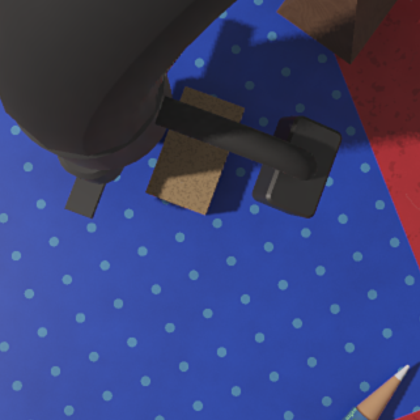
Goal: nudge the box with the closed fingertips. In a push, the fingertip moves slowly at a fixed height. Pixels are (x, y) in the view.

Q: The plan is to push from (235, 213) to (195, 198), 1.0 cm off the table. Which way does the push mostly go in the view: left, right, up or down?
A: left

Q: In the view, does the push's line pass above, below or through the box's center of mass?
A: Below it

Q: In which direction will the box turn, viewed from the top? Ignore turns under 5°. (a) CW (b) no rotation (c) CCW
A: a
